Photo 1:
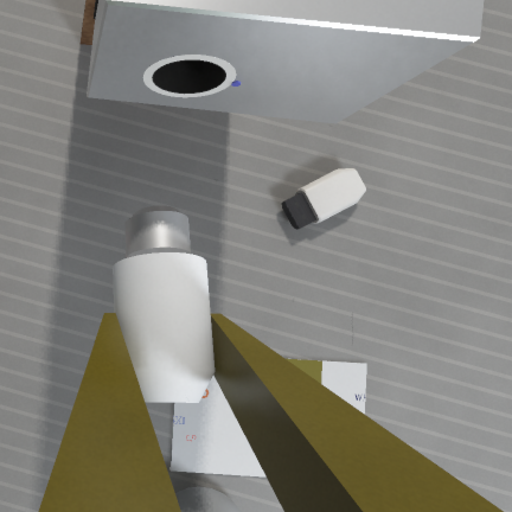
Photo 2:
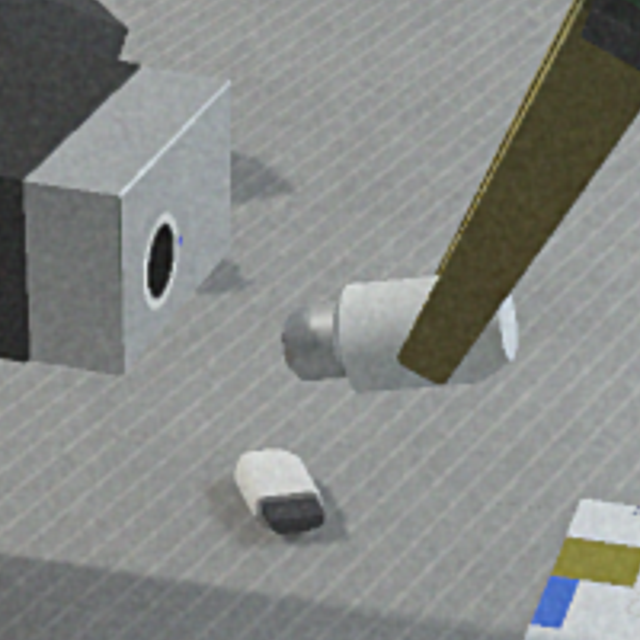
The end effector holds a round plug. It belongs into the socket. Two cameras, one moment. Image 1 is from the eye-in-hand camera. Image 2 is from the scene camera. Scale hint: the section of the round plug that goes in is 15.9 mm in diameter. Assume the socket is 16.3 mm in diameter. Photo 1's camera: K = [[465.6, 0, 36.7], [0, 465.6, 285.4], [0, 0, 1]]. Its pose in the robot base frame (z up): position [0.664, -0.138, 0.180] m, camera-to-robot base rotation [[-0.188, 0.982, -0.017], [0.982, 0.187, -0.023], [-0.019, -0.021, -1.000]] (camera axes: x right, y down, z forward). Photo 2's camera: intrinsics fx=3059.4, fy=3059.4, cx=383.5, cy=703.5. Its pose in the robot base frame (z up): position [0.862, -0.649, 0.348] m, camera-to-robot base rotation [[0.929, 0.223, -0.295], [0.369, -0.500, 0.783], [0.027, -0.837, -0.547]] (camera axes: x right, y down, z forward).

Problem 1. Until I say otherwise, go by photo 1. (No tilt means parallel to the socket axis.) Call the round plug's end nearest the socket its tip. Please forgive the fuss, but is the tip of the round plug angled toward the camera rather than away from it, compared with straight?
No
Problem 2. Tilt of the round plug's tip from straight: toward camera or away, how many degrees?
Away, 11°
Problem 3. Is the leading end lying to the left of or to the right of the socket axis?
left
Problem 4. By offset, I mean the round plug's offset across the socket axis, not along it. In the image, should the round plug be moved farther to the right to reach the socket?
Yes
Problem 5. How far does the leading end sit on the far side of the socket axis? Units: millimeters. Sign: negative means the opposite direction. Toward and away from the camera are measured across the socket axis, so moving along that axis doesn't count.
13.4
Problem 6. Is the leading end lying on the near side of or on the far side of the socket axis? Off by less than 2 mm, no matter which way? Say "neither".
far side
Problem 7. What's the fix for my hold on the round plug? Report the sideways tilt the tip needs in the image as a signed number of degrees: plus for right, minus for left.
9°
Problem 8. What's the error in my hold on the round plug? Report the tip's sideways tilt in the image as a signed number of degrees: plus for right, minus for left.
-9°
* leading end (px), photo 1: (155, 214)
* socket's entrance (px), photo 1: (188, 77)
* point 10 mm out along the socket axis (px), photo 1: (183, 120)
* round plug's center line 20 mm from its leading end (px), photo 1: (159, 289)
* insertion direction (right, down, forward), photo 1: [0.11, -0.99, 0.02]
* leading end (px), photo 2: (290, 344)
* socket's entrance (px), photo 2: (160, 261)
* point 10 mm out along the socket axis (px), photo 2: (205, 268)
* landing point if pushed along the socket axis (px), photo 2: (159, 323)
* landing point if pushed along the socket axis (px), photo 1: (168, 102)
